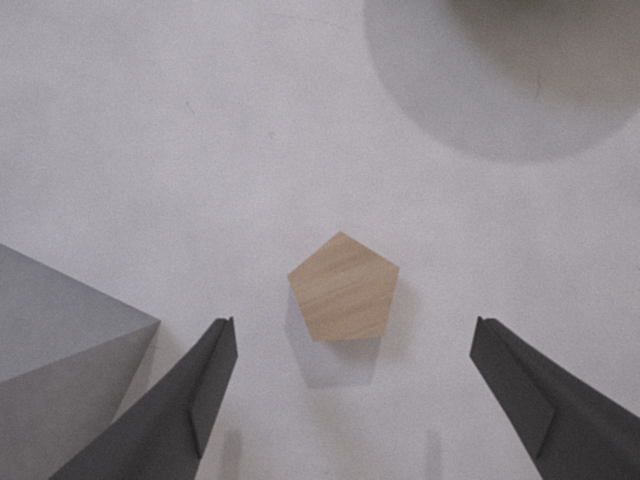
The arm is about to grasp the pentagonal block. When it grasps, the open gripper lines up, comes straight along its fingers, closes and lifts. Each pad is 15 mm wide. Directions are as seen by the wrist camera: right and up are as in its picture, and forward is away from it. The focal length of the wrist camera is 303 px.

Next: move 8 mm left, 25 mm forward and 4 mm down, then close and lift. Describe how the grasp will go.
It's held firmly, and lifts cleanly.

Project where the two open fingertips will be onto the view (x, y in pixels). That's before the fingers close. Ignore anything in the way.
[233, 325] and [419, 325]
